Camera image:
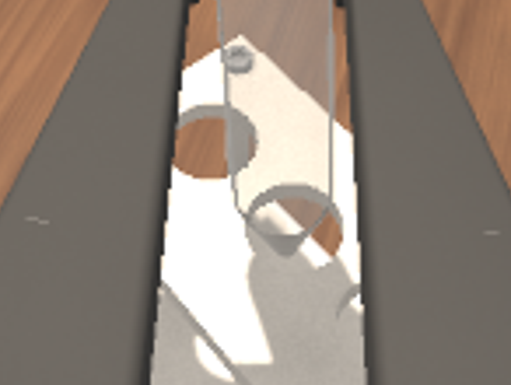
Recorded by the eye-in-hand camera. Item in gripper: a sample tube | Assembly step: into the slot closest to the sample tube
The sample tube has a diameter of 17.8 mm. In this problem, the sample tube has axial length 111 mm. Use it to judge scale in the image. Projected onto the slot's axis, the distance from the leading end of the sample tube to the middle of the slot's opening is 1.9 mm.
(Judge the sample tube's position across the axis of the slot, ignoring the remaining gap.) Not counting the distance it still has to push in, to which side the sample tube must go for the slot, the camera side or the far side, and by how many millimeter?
To the far side, 5.5 mm.

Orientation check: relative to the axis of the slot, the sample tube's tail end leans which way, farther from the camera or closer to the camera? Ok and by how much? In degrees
1 degree farther

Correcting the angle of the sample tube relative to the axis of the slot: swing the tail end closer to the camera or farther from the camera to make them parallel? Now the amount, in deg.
1 degree closer
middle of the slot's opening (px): [294, 226]
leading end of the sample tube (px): [285, 246]
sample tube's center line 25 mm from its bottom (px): [281, 156]
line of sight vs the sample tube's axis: 34 degrees
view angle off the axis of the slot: 34 degrees
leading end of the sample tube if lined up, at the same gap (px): [294, 220]
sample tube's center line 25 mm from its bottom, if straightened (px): [289, 158]
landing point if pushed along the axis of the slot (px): [285, 252]
